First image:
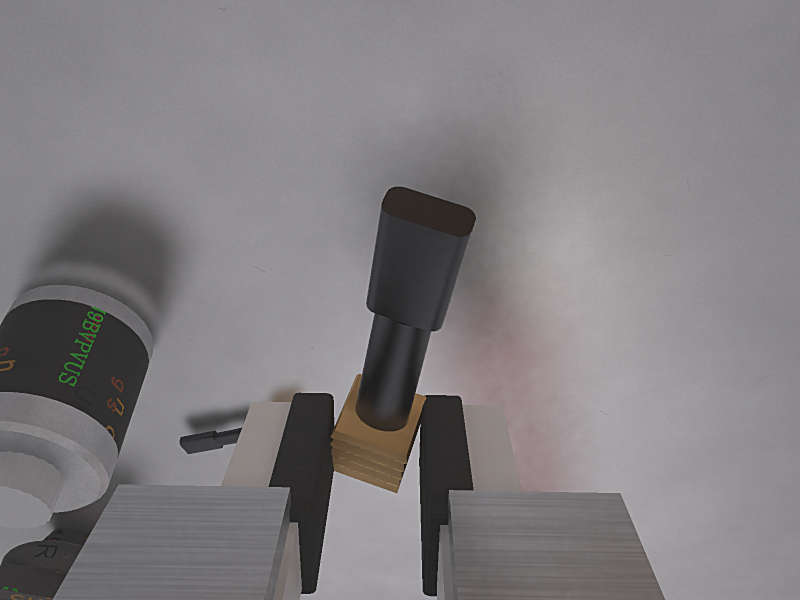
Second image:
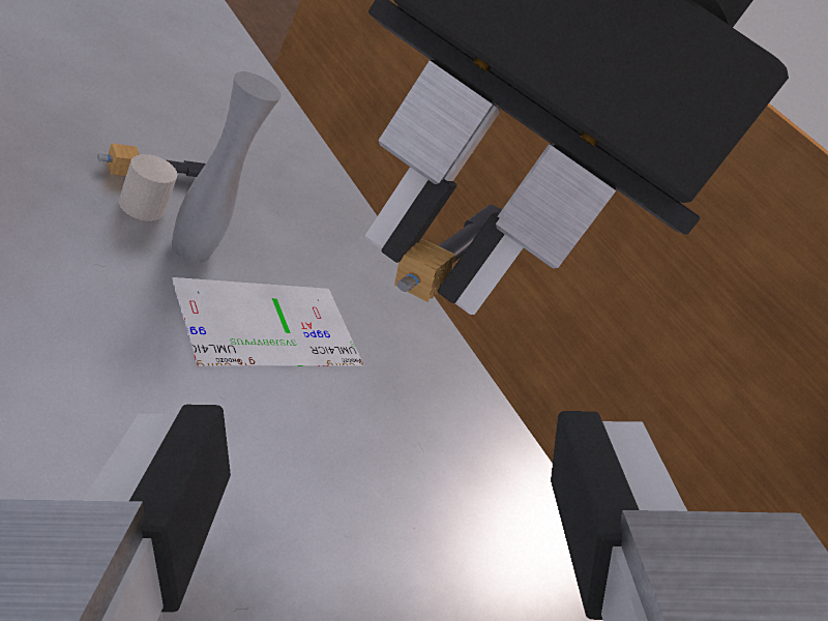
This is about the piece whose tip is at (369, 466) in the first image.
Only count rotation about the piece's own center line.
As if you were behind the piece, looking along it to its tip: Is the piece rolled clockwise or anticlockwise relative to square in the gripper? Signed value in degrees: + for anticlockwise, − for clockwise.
-17
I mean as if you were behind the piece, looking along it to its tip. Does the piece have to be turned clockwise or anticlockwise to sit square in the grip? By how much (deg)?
anticlockwise, 17°
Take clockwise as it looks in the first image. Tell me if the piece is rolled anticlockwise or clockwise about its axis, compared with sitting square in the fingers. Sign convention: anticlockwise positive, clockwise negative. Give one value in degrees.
-17
